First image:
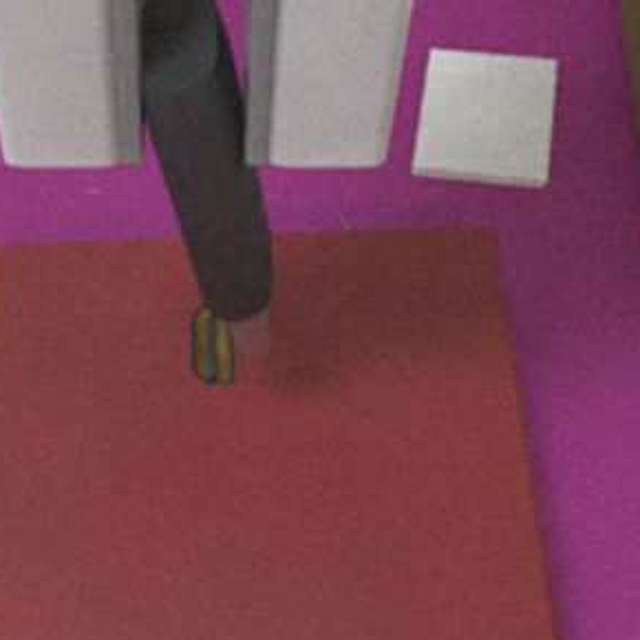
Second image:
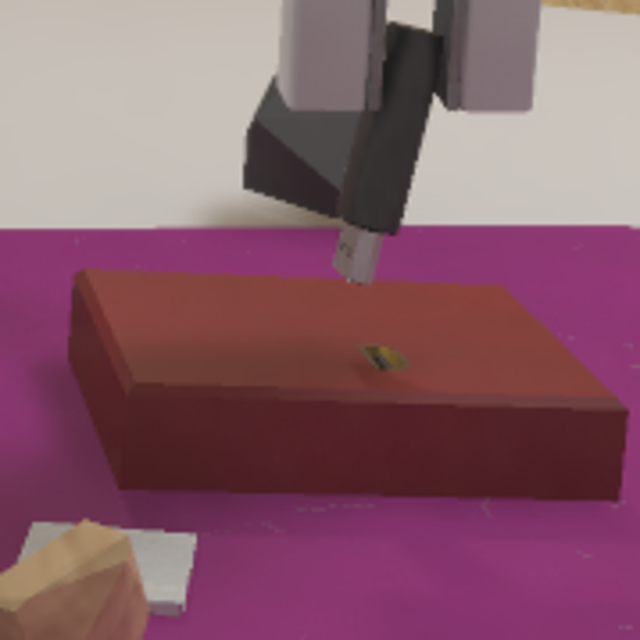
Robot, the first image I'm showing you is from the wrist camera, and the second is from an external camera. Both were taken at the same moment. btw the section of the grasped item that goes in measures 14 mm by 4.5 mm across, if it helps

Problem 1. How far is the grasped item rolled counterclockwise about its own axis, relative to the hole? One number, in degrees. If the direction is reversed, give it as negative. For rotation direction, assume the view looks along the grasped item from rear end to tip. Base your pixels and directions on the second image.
0
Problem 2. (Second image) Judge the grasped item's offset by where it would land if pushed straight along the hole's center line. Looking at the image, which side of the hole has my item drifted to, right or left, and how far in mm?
Left, 6.6 mm
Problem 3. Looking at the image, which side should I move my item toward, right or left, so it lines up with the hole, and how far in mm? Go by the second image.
Right, 6.6 mm
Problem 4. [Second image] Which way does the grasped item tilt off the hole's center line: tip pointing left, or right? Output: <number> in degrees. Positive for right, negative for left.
-9
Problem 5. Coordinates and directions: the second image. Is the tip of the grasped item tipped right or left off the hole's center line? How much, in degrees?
Left, 9°
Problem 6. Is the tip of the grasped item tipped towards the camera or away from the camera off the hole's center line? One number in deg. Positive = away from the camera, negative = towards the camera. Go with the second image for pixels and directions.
-5
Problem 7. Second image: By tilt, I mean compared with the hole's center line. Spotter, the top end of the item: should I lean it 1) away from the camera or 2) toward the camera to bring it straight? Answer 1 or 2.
2
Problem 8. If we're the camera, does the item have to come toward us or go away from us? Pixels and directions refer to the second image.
toward us
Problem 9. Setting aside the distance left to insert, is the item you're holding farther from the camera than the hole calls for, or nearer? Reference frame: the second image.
Farther
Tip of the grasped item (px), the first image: [250, 313]
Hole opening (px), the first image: [212, 342]
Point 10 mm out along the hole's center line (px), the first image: [210, 294]
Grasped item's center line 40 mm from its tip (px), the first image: [182, 57]
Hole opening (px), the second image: [385, 357]
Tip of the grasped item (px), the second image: [352, 276]
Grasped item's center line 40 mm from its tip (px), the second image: [412, 43]
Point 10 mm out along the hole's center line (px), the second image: [390, 298]
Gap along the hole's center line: 12.1 mm
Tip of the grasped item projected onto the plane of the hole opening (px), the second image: [346, 348]
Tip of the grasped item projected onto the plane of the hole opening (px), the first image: [249, 370]
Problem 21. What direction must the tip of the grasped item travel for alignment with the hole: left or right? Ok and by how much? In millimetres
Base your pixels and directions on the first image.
Left, 5.6 mm
